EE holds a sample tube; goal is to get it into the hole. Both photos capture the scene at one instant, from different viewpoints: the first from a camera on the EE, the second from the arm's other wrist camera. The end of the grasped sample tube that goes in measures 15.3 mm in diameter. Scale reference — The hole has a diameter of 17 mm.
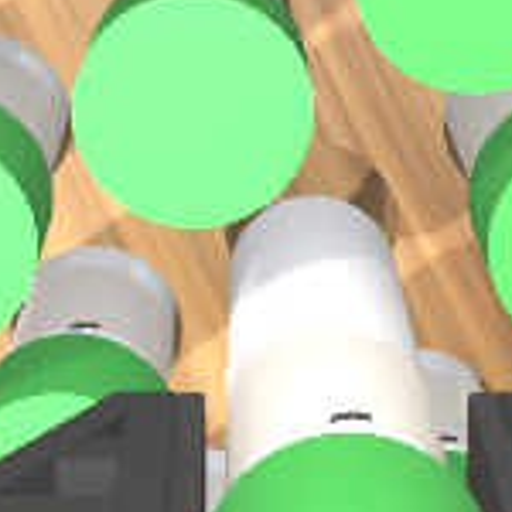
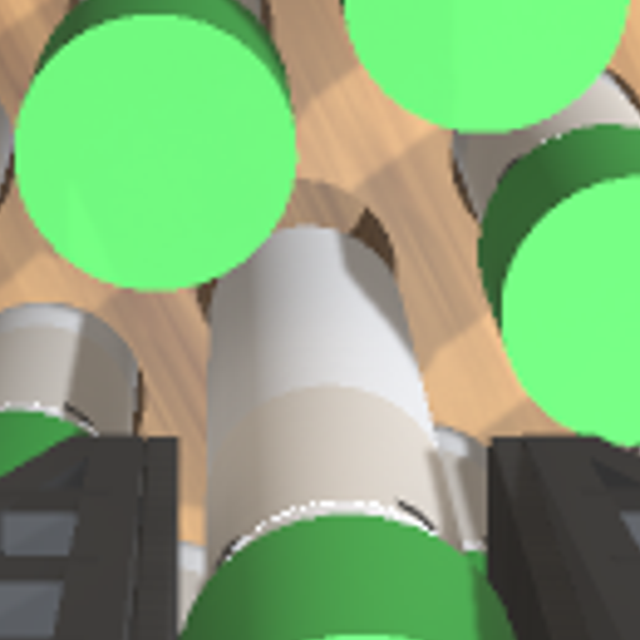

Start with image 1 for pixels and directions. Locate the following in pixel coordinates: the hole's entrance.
[311, 225]
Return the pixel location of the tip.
[312, 272]
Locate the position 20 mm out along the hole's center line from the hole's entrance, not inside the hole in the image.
[319, 291]
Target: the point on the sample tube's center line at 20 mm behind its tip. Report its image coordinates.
[321, 348]
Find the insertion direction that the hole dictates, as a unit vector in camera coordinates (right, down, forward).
[0.00, -0.19, 0.98]
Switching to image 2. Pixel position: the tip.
[306, 317]
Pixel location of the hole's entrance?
[296, 277]
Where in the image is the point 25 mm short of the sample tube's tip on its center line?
[319, 436]
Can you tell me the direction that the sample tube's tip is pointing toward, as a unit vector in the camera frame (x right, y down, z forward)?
[0.00, -0.19, 0.98]
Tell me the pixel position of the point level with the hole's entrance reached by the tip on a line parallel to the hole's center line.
[300, 268]
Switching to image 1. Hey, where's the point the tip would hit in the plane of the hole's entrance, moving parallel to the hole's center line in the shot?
[307, 233]
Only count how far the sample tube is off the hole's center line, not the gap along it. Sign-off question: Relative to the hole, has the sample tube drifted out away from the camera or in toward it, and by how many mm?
Out away from the camera, 0.7 mm
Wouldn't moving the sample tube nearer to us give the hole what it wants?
Yes
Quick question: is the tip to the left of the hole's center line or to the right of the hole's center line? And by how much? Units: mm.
0.5 mm left
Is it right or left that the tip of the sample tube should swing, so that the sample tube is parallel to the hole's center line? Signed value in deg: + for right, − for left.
0
